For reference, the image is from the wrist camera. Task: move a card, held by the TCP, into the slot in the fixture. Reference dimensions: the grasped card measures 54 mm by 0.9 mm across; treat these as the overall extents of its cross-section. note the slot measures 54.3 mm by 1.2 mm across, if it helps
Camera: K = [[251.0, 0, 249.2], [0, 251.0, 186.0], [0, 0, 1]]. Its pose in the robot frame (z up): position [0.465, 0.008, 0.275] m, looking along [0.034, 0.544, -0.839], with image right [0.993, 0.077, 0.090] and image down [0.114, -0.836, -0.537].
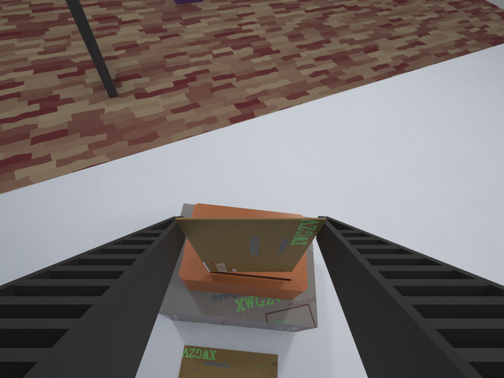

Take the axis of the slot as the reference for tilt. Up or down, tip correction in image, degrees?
Down 2°

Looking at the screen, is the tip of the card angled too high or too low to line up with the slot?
Too high

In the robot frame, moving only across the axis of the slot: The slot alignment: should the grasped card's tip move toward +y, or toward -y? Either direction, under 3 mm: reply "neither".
neither

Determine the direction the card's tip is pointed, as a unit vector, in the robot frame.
[0.09, 0.04, -1.00]

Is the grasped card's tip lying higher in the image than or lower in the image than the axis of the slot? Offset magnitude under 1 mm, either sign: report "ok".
Higher

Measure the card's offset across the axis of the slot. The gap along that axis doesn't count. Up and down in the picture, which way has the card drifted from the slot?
Up

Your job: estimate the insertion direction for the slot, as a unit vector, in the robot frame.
[0.00, 0.00, -1.00]

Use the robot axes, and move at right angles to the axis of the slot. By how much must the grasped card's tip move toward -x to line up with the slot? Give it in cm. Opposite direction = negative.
-0.1

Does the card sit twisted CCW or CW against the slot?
It sits twisted 5° CCW.

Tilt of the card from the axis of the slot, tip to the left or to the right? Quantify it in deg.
5° right

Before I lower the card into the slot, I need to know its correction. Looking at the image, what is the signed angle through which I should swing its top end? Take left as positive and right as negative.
-5°

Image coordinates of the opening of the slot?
(250,275)

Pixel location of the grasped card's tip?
(250,271)

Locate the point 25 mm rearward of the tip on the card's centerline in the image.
(250,261)

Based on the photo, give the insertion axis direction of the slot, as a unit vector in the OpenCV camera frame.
[-0.09, 0.54, 0.84]

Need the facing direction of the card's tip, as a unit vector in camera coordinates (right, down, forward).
[0.00, 0.51, 0.86]

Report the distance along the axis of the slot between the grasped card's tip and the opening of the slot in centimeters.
Hard to tell when looking along the axis: roughly 0 to 1.2 cm. A side view would help.

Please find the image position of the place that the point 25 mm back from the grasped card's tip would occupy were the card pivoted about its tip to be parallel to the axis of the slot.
(254,260)

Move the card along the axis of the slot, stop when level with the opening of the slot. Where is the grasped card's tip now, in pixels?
(249,273)
